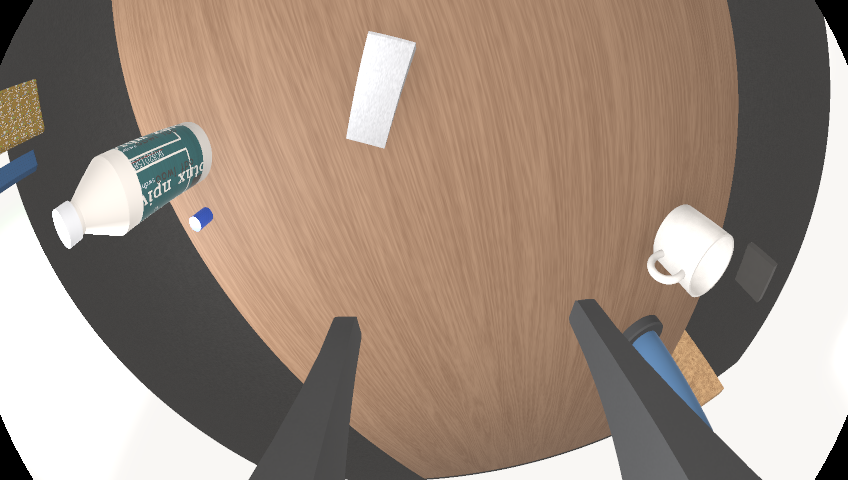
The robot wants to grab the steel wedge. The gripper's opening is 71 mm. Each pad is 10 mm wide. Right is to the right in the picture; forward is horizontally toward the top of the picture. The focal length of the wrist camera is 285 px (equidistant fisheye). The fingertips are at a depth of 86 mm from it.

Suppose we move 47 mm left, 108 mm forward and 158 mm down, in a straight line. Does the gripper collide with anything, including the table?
No
